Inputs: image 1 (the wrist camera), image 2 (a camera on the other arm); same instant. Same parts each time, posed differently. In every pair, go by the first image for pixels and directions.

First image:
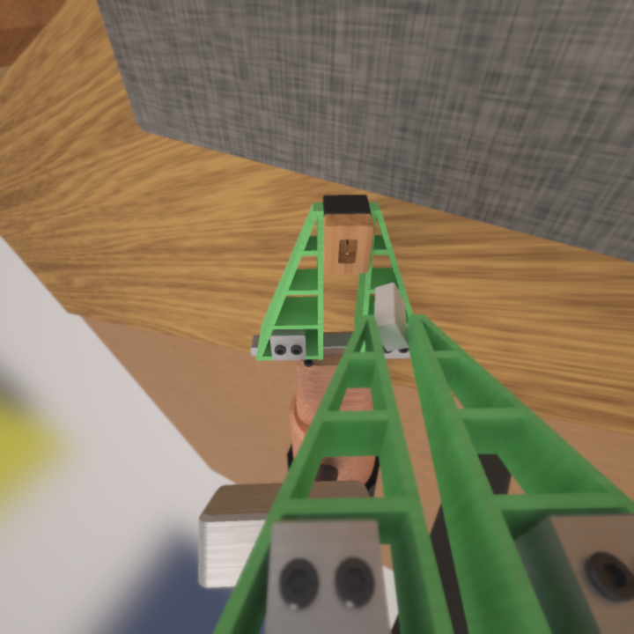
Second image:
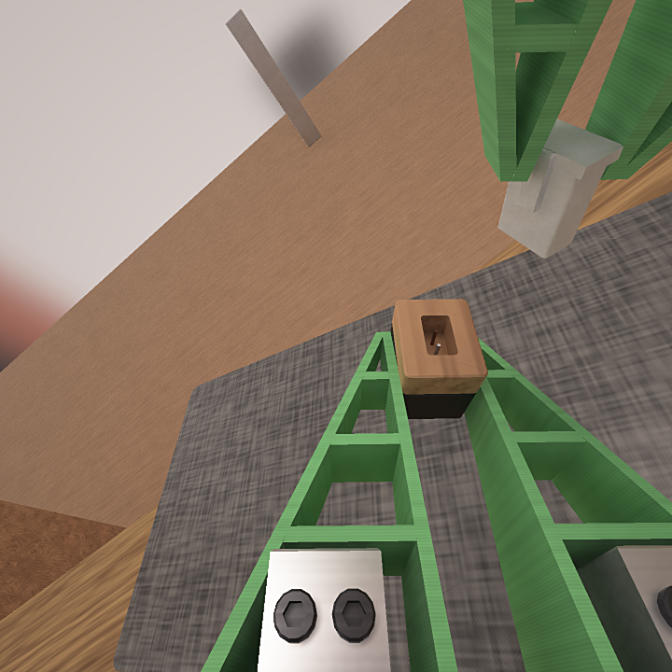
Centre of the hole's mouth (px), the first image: [347, 251]
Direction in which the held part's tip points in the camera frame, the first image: [0.13, -0.76, 0.64]

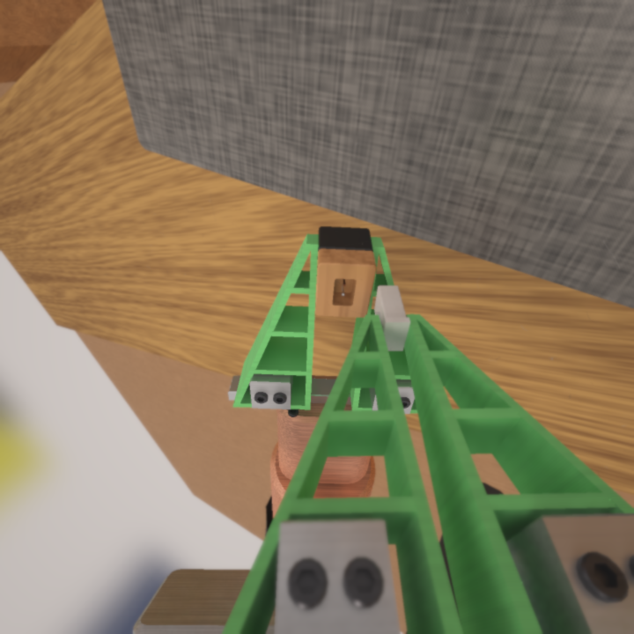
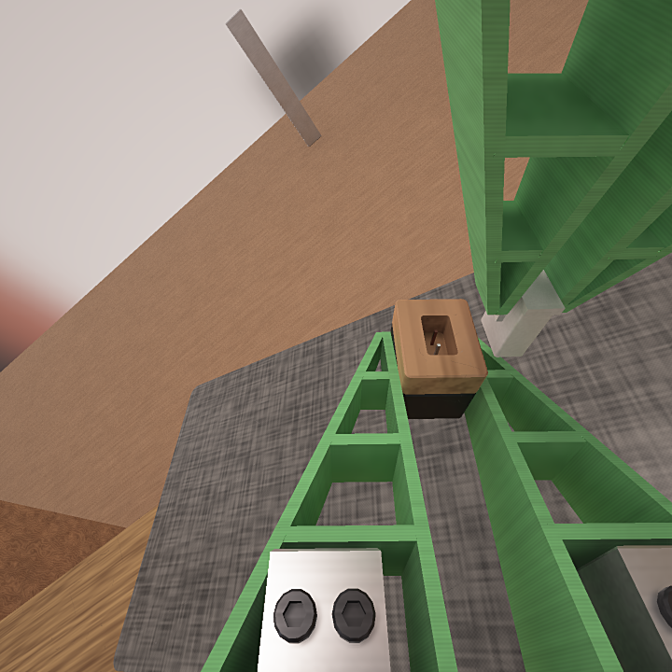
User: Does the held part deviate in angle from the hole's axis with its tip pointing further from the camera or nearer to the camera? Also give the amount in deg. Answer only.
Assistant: 0°
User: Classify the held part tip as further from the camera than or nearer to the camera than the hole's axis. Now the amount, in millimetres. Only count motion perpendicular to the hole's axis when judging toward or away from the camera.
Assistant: Further, 4.6 mm
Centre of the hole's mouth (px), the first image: [343, 292]
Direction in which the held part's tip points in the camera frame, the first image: [-0.01, -0.70, 0.71]

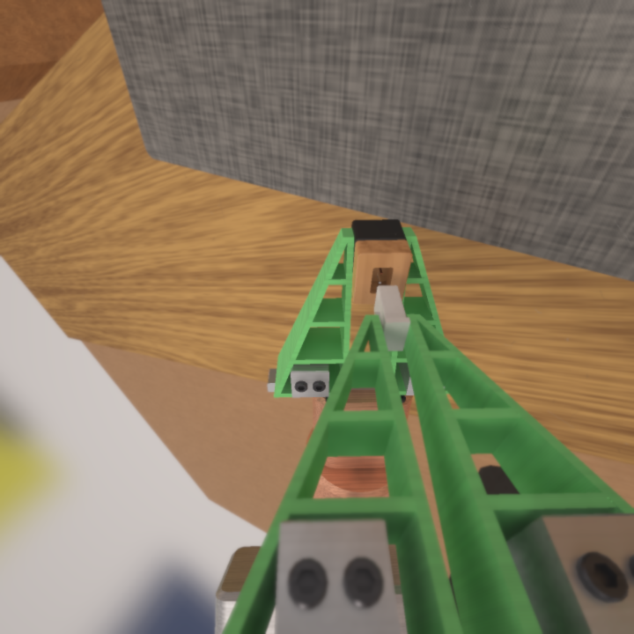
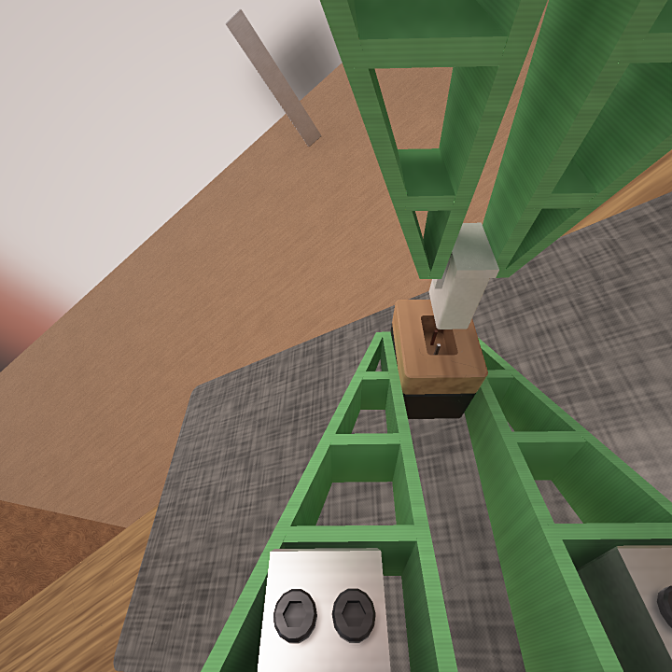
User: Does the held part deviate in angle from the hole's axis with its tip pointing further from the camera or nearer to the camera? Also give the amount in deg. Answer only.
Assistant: 0°
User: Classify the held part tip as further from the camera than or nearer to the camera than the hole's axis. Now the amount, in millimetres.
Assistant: 0.0 mm
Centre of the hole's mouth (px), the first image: [381, 280]
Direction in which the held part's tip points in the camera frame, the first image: [-0.02, -0.70, 0.71]

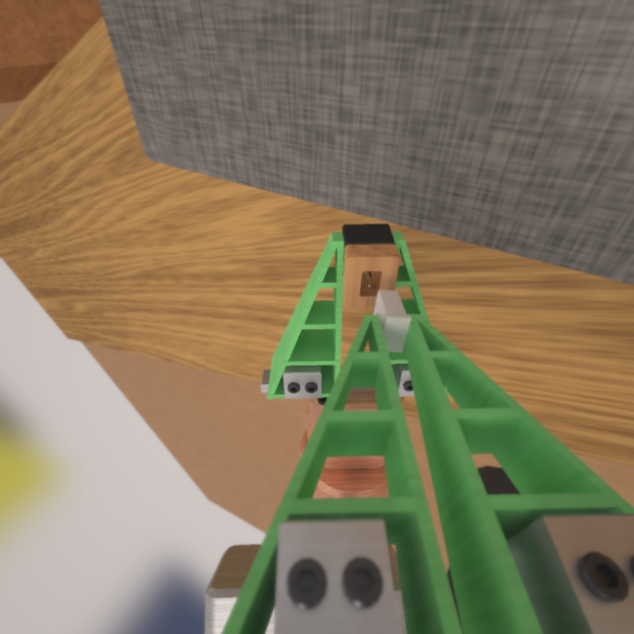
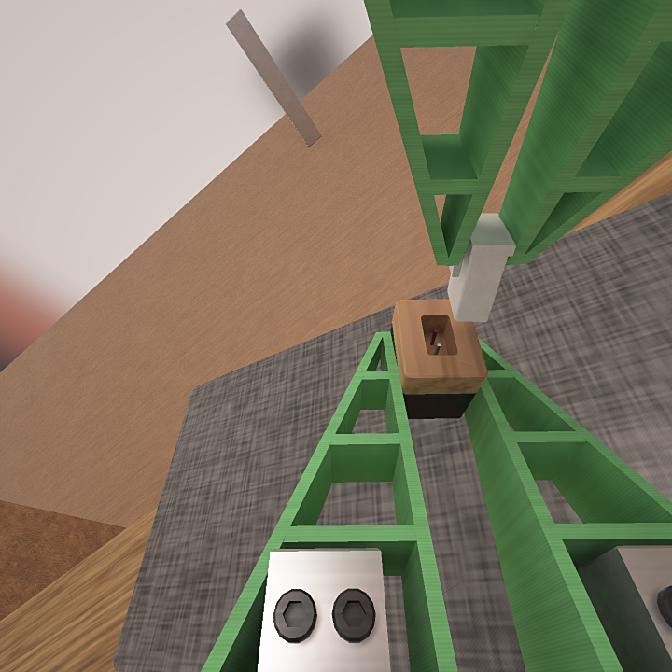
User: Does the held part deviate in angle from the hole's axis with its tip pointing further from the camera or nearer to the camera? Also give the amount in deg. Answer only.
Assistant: Further, 11°
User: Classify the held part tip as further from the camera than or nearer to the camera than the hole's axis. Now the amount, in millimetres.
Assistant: Further, 1.2 mm
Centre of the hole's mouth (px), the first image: [370, 284]
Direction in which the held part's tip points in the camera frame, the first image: [0.00, -0.55, 0.84]

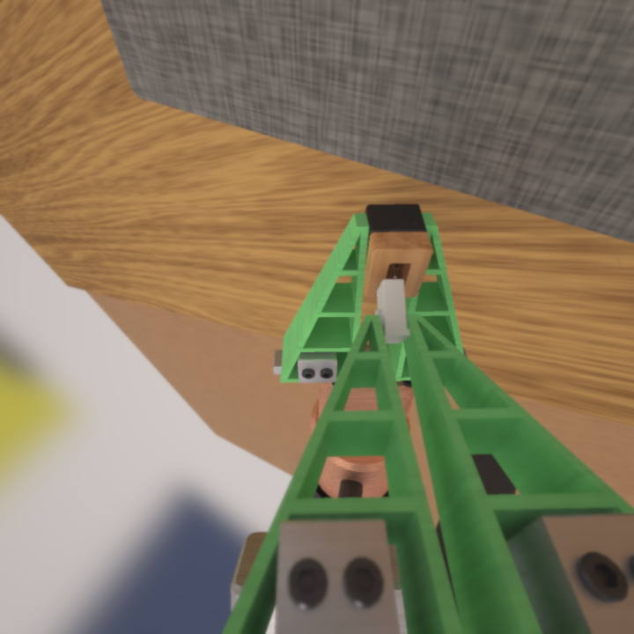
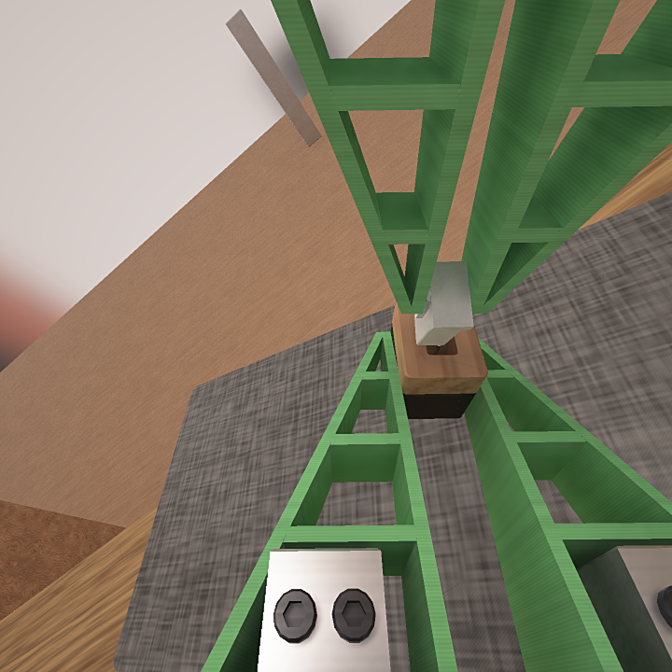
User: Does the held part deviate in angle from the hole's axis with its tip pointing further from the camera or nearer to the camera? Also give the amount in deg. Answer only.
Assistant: Nearer, 21°
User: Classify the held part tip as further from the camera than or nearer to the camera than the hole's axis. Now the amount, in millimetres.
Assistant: Nearer, 1.4 mm
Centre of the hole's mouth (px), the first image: [397, 276]
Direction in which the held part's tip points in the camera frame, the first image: [0.00, -0.97, 0.25]

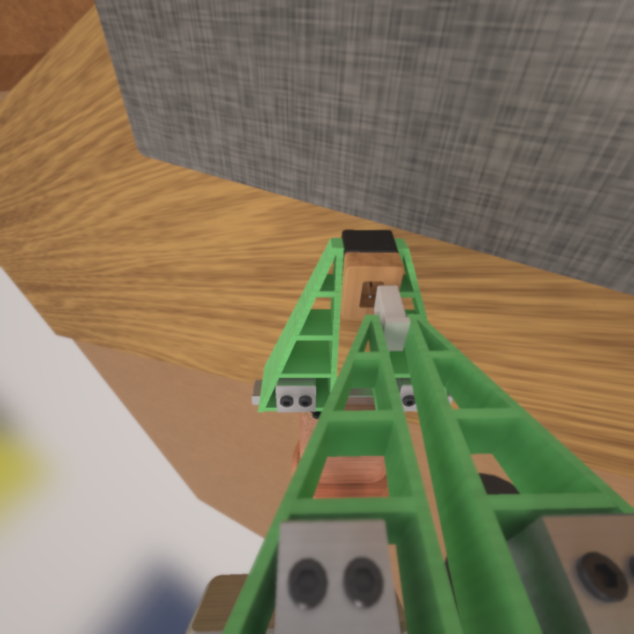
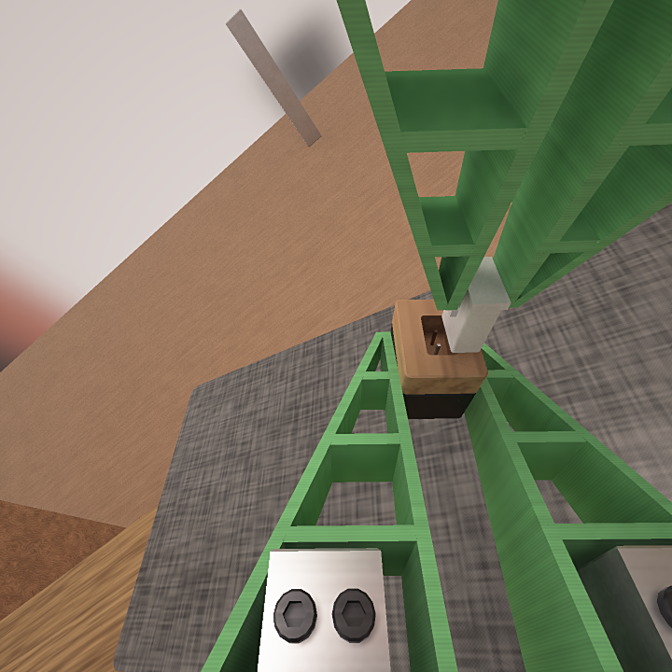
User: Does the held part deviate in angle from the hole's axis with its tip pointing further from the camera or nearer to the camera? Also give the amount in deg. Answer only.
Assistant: 0°
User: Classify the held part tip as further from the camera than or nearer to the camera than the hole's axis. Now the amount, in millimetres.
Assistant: Further, 1.8 mm
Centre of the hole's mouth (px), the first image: [371, 295]
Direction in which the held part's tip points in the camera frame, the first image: [-0.02, -0.70, 0.71]
